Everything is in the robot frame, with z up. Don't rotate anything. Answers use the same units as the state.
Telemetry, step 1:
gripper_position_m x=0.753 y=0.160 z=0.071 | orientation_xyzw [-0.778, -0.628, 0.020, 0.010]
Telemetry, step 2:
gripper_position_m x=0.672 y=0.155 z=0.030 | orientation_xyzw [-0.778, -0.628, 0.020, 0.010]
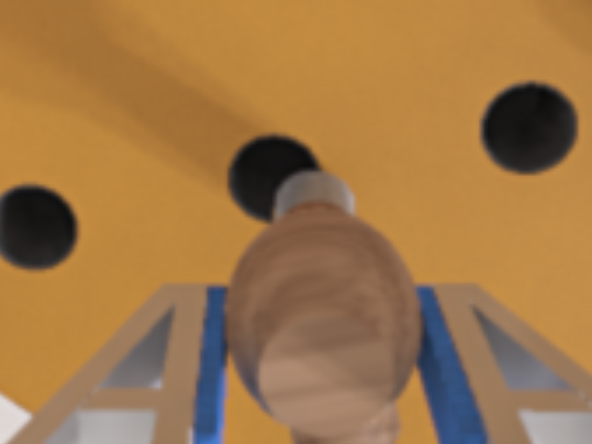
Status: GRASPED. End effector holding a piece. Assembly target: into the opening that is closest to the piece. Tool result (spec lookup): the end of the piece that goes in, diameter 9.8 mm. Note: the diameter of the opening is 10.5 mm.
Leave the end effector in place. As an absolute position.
x=0.672 y=0.155 z=0.030
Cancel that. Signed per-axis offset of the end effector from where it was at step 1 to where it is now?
x=-0.081 y=-0.005 z=-0.041
